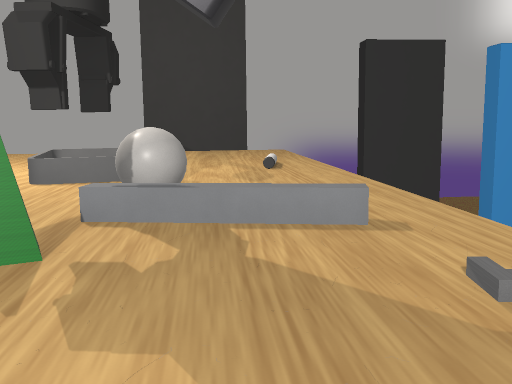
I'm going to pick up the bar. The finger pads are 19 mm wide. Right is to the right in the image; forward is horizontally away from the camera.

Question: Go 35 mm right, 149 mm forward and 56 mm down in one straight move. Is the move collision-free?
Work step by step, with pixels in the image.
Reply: Path of the gripper's tip: [75, 110] to [168, 171]
Height above the table: 76 mm to 20 mm
After 55 mm, a finger hits the ball at [141, 135].
Answer: No.
